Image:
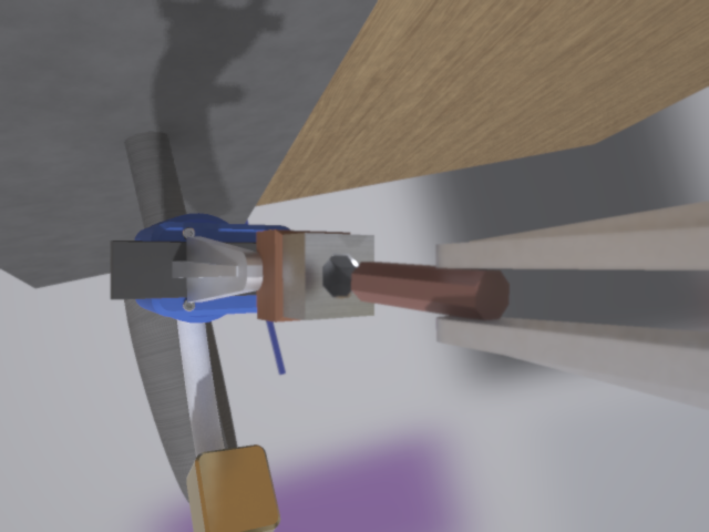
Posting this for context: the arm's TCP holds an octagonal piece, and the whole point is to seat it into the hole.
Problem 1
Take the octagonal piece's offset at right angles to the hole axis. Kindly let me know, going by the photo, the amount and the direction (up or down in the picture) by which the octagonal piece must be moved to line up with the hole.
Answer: Up, 1 mm
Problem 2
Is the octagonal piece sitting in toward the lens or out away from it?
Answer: in
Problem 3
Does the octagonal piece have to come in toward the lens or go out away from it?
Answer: out
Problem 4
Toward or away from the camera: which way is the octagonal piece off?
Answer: Toward the camera
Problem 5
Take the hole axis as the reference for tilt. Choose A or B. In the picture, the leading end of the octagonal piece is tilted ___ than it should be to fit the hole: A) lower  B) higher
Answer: B
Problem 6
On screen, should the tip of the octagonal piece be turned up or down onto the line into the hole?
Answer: down
